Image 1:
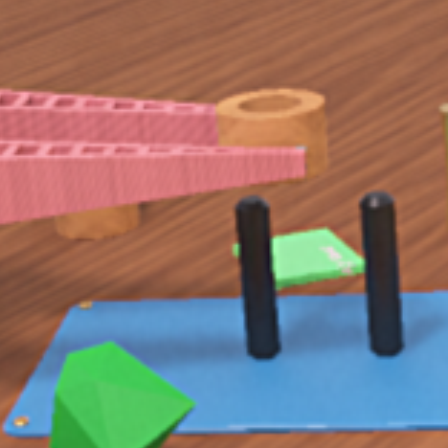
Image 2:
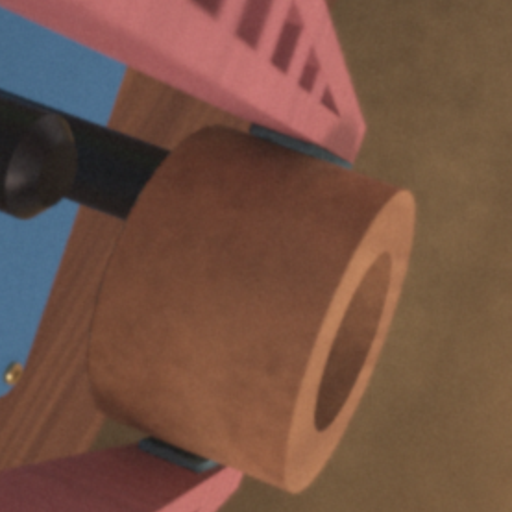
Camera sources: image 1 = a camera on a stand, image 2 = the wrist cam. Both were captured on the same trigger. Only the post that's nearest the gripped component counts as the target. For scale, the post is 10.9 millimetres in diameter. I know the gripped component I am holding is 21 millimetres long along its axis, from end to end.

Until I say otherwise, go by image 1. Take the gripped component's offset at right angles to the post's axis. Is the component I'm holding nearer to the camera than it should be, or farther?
It's nearer than it should be.
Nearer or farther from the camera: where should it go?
farther
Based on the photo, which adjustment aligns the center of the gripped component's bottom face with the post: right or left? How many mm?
Left, 8 mm
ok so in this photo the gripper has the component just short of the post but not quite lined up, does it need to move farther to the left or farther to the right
farther to the left
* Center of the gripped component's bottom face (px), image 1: (274, 169)
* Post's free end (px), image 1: (251, 199)
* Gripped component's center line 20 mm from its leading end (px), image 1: (269, 105)
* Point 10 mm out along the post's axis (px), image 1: (248, 167)
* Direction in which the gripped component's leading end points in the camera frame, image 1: [0.09, 0.96, 0.28]
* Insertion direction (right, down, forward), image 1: [0.09, 0.95, 0.28]
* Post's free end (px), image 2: (57, 174)
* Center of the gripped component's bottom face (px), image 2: (172, 272)
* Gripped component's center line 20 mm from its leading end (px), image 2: (348, 339)
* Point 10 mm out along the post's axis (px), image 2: (149, 208)
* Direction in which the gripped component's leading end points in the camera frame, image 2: [-0.93, -0.34, 0.15]
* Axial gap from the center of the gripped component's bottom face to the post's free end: 11 mm
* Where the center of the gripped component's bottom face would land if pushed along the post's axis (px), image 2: (80, 237)
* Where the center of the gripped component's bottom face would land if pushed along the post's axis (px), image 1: (277, 204)
